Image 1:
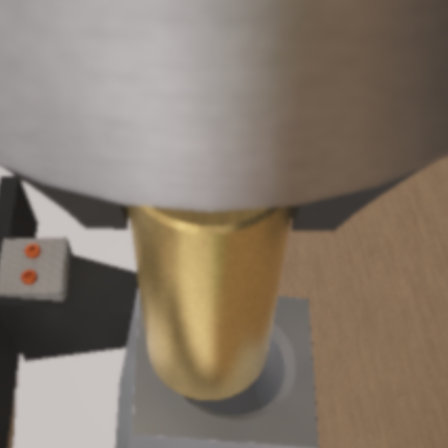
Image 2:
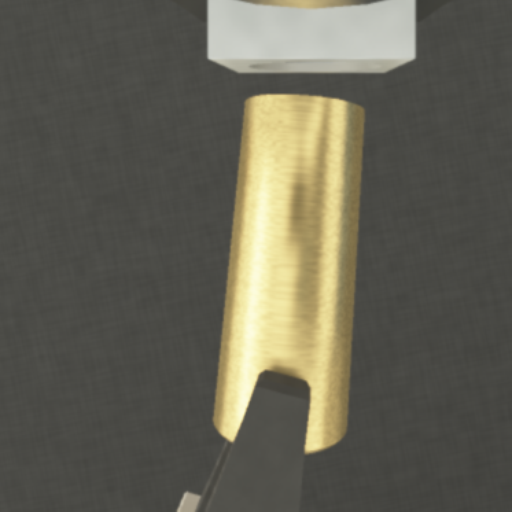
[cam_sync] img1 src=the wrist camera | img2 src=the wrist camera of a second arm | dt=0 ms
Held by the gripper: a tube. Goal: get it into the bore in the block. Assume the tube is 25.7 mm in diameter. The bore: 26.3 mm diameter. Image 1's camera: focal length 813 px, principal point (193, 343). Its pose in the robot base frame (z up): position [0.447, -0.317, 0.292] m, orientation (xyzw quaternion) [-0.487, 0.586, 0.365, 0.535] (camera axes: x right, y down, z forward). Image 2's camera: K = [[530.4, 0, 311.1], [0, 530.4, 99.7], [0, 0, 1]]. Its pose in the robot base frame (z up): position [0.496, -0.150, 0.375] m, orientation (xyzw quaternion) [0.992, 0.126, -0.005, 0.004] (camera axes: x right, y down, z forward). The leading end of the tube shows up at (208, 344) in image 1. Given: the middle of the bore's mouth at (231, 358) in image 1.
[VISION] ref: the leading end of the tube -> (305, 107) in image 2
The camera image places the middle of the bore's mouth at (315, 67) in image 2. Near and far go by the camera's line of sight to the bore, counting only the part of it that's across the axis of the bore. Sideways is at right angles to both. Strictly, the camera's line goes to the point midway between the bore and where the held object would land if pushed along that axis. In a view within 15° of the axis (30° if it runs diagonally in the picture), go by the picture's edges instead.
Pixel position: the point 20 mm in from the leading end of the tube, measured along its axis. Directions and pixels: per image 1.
(208, 299)

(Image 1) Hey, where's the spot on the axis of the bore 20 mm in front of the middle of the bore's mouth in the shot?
(251, 312)

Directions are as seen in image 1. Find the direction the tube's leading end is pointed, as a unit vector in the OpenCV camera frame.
[0.01, 0.44, 0.90]

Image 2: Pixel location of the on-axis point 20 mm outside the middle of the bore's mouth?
(315, 154)

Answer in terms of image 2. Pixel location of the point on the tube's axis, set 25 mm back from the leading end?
(295, 225)

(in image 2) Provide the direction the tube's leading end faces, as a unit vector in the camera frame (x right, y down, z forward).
[0.07, -0.98, 0.19]

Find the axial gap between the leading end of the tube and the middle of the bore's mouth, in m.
0.009

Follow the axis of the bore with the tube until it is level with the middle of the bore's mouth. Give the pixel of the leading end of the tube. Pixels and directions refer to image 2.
(305, 64)

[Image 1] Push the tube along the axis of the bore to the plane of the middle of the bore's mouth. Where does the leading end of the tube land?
(200, 364)

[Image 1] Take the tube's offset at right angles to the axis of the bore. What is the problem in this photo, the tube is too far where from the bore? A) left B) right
A

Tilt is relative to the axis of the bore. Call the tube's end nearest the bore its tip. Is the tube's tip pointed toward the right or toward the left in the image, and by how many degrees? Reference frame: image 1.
Toward the right, 8°

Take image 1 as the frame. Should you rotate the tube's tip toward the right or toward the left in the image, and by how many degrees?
Toward the left, 8°

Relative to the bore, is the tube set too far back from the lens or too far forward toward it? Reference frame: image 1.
Too far forward toward the lens, 4 mm.

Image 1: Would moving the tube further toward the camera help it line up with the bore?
No

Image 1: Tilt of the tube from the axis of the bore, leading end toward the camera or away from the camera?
Away

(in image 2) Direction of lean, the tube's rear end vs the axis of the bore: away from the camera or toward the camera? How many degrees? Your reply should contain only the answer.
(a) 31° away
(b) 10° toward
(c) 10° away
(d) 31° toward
b

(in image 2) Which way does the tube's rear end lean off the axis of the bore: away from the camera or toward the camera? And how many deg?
10° toward

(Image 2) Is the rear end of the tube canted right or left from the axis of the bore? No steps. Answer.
Left

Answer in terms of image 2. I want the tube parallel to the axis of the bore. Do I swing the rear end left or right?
Right
